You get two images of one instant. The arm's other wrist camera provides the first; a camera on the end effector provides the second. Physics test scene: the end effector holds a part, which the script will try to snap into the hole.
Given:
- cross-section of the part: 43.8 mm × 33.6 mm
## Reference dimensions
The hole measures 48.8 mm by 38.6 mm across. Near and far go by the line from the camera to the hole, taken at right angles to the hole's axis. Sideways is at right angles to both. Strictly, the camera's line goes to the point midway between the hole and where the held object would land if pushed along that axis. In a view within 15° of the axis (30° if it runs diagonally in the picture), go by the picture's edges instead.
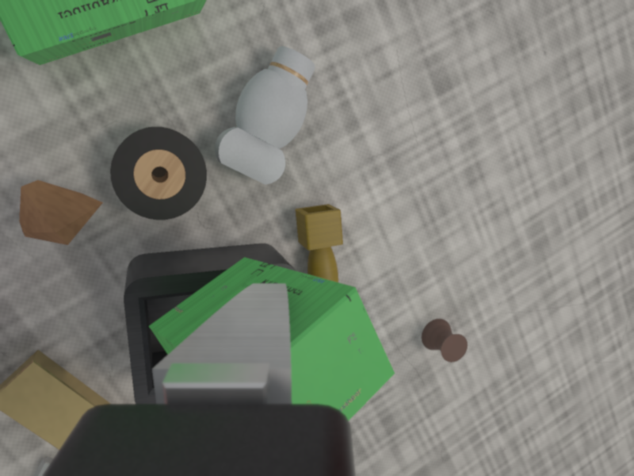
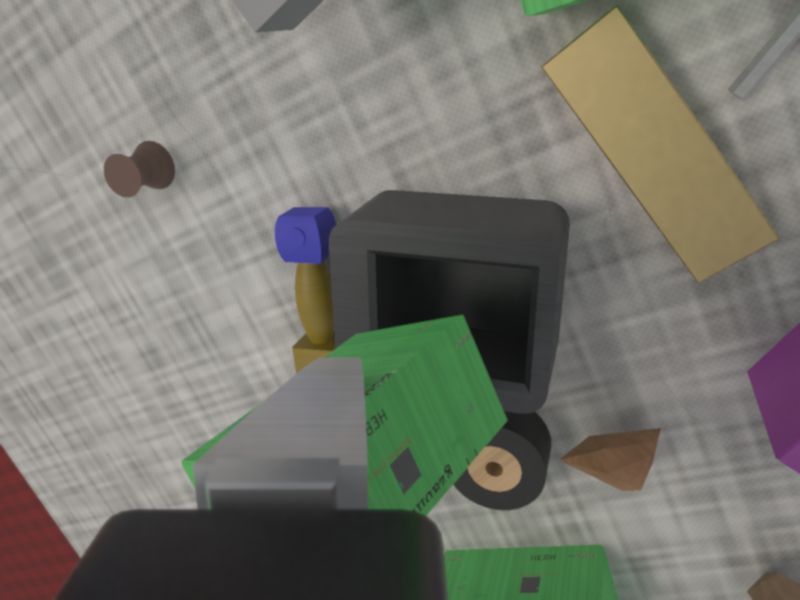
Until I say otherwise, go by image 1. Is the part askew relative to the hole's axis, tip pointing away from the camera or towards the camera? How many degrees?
1 degree away
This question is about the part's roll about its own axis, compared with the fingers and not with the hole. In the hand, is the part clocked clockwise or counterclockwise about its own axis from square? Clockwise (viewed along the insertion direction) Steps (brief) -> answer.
Across its tip, its midline runs from (173, 359) to (260, 292)
Square in the fingers, that would run from (166, 340) to (265, 309)
So it's rolled about 22° counterclockwise
Answer: Counterclockwise
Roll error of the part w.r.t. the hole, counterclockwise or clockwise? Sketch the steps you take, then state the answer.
Across its tip, its midline runs from (173, 359) to (260, 292)
Matched to the hole, that would run from (166, 337) to (266, 312)
So it's rolled about 25° counterclockwise
Answer: Counterclockwise
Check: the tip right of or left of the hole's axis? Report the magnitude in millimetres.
5.0 mm right
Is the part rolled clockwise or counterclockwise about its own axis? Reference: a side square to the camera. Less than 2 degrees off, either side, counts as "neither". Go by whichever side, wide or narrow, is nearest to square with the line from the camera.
Clockwise
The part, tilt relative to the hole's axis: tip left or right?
Left
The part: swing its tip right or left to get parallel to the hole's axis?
Right
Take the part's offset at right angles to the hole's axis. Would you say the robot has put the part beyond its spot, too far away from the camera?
No
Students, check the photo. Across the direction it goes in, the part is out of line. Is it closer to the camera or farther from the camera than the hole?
Closer
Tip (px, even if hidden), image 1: (219, 324)
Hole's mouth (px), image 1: (210, 338)
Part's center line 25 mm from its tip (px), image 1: (249, 340)
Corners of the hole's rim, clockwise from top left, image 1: (144, 301), (265, 287), (269, 371), (152, 390)
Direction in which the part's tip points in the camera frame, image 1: [-0.58, -0.09, 0.81]
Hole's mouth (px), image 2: (448, 322)
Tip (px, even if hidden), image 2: (428, 373)
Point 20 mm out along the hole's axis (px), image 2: (431, 351)
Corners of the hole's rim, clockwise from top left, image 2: (372, 256), (532, 272), (523, 387), (376, 365)
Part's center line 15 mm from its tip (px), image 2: (399, 399)
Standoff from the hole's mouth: 13.2 mm
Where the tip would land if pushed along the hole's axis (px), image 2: (439, 353)
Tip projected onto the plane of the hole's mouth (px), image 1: (215, 312)
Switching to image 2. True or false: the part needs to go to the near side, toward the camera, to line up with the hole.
True
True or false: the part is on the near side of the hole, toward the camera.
False
